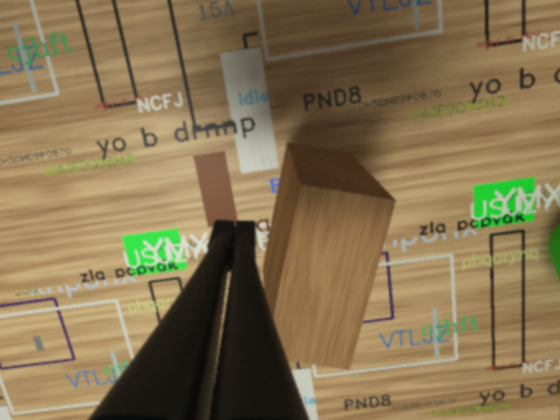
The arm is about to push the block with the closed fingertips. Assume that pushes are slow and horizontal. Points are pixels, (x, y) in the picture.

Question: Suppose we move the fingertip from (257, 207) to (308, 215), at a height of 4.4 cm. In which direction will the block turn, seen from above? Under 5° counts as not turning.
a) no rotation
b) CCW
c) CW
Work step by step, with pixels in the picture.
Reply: In the picture, it goes mostly right.
The center of mass is at (313, 239). Projected to the push's height, it's at (314, 243).
The push's line passes above the center of mass.
Pushing right, above the center of mass, turns it clockwise.
Answer: c
